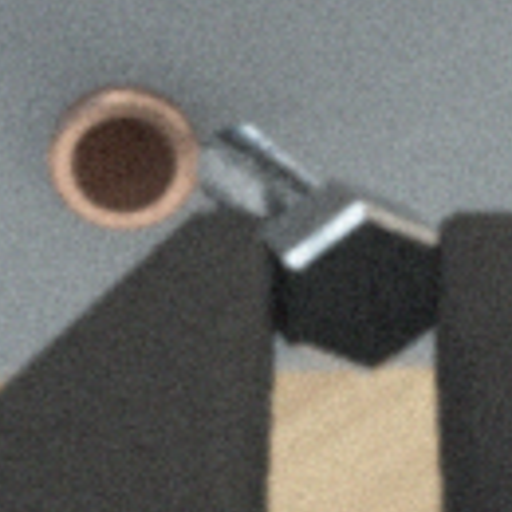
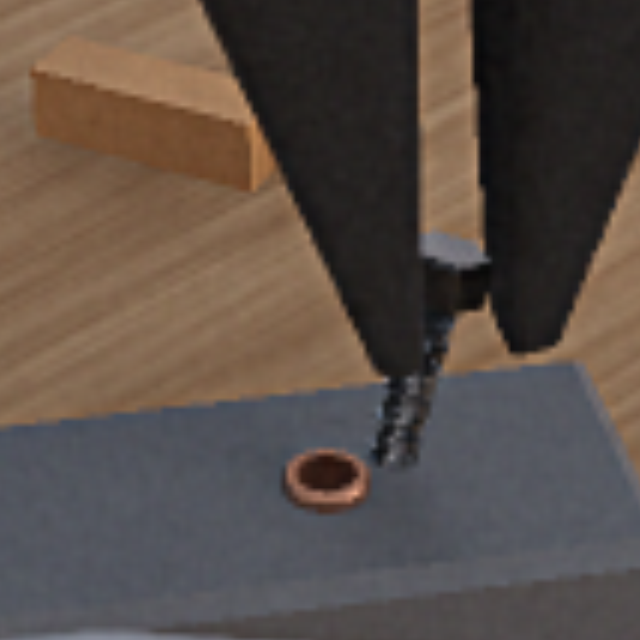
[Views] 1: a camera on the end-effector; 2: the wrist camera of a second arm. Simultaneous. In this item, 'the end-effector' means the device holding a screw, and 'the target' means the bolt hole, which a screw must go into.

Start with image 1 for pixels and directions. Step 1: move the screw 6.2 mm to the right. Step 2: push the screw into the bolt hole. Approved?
No. That move goes the wrong way. Swing the screw's rear end 15° to the left and 7° further from the camera, pivoting on its leading end. Shift the screw 6.2 mm to the left. Then guide it straight in.
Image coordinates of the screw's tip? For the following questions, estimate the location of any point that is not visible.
(236, 165)
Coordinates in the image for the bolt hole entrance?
(123, 165)
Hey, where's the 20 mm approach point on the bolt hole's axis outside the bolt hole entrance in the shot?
(117, 334)
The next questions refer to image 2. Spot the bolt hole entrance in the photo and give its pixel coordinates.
(326, 473)
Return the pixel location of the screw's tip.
(390, 458)
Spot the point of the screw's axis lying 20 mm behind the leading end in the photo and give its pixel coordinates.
(443, 269)
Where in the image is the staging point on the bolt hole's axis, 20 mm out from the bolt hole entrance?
(327, 297)
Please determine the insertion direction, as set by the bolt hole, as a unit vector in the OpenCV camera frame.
[0.03, 0.79, 0.62]
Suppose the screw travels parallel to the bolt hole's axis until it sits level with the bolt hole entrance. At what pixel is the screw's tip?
(390, 464)
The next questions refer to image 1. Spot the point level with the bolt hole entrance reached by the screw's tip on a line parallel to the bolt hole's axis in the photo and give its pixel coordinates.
(235, 160)
